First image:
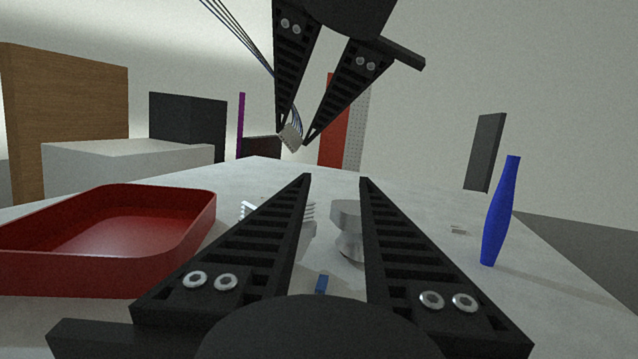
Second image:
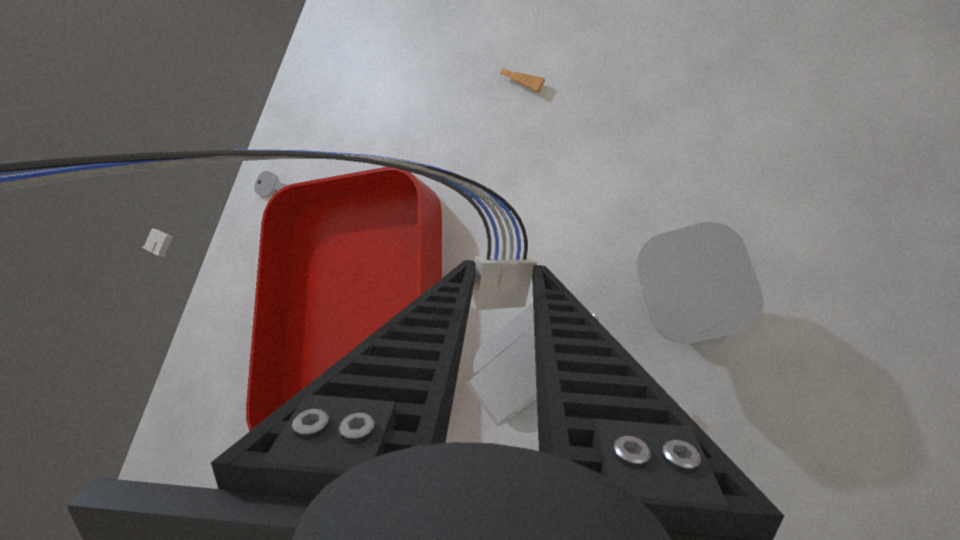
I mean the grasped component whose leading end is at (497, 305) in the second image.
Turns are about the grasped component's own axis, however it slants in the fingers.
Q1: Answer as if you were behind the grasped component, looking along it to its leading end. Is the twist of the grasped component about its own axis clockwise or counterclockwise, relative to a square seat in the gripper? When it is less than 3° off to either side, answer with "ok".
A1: counterclockwise
